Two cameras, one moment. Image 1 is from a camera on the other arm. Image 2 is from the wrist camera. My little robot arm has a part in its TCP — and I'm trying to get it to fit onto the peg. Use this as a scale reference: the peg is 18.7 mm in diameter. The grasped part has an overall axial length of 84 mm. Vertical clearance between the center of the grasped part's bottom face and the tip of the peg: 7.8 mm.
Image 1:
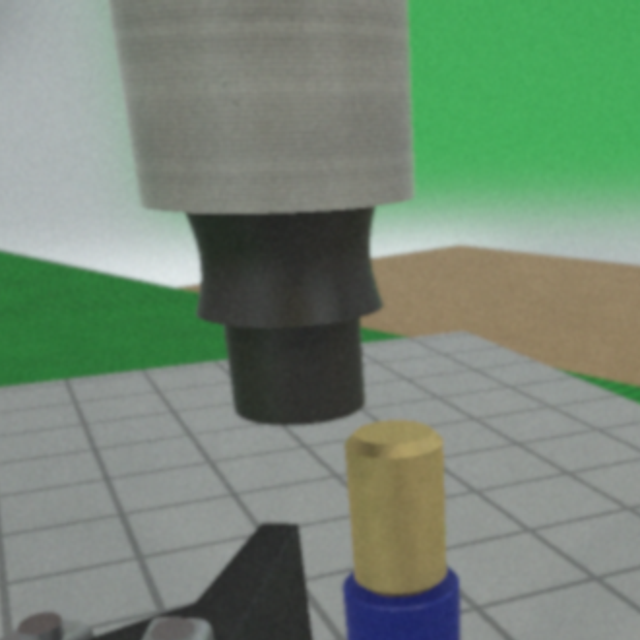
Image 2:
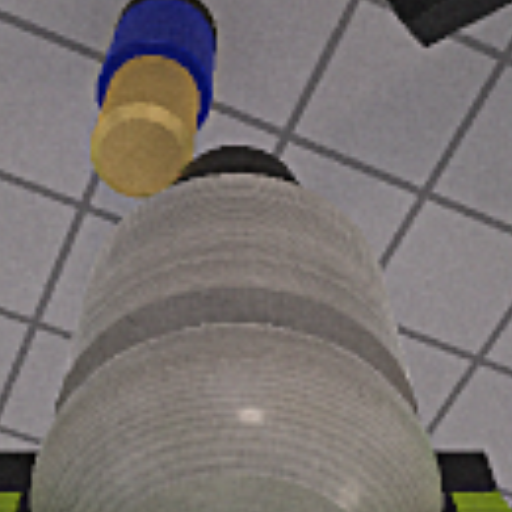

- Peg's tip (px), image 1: (393, 431)
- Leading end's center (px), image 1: (300, 406)
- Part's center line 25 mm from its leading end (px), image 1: (286, 257)
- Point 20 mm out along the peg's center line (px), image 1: (387, 323)
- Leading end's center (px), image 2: (236, 204)
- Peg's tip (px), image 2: (140, 156)
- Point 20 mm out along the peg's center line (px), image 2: (130, 206)
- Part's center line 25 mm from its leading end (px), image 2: (236, 278)
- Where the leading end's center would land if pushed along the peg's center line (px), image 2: (236, 185)
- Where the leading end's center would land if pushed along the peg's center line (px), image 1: (304, 449)
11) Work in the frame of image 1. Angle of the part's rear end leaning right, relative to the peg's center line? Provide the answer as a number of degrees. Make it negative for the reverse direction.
0
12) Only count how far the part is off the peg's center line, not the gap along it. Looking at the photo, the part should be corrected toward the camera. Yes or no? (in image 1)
No
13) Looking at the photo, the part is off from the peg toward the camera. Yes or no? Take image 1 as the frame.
Yes
